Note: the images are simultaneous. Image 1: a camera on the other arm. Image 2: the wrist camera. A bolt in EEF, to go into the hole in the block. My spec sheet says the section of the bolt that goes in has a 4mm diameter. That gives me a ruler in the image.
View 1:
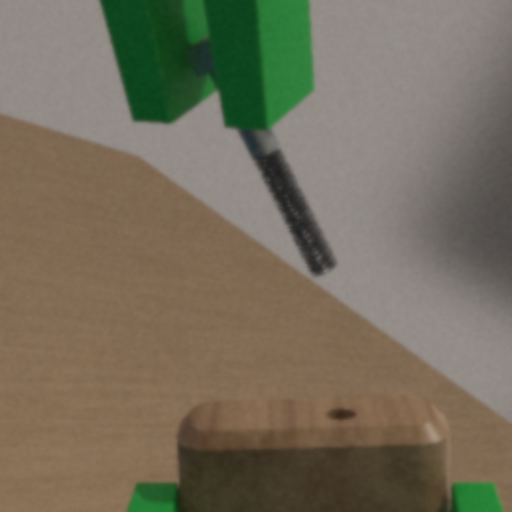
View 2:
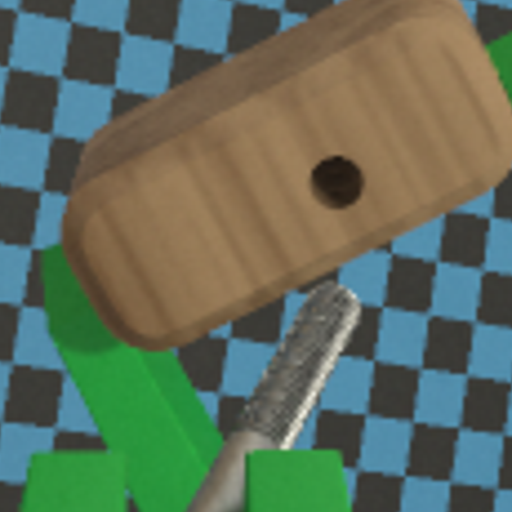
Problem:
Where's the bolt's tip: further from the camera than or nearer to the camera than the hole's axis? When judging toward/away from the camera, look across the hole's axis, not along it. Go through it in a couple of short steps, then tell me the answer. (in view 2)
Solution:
View 2: tip at (335, 305), hole at (336, 183)
View 1: tip at (324, 269), hole at (340, 414)
Let g be the gap along the axis, d the offset away from view 2's camera, and s the offset to the right in view 2
s ≈ -1.0 mm
In view 2 it looks 8.3 mm out along the axis: 0.26 g + 0.96 d + 0.01 s = 8.3
In view 1 it looks 18.5 mm out along the axis: 0.94 g - 0.34 d - 0.11 s = 18.5
Solving: g = 20.7 mm, d = 3.1 mm
Answer: Further

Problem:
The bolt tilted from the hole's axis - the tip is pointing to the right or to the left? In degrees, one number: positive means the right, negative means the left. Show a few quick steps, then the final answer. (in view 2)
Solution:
Tip at (335, 305)
20 mm back along its center line: (236, 486)
If it were straight, that would be at (344, 410)
The difference has a component of 116.5 px to the left
At about 16.4 px/mm, that's 116.5 / 16.4 = 7.1 mm
Its rear end leans asin(7.1 / 20) = 21° that way, so its tip points to the right
Answer: 21

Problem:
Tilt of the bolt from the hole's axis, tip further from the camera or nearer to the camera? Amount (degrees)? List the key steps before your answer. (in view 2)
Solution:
Tip at (335, 305)
20 mm back along its center line: (236, 486)
If it were straight, that would be at (344, 410)
The difference has a component of 77.6 px further from the camera
At about 15.55 px/mm, that's 77.6 / 15.55 = 5.0 mm
Its rear end leans asin(5.0 / 20) = 14° that way, so its tip points nearer to the camera
Answer: Nearer, 14 degrees

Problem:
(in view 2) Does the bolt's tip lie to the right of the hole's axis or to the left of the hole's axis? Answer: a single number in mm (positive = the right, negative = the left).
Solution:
-1.0
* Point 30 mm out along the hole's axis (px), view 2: (350, 305)
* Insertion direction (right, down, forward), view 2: [0.03, -0.18, 0.98]
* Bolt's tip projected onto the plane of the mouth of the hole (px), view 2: (327, 221)
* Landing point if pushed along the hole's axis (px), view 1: (326, 421)
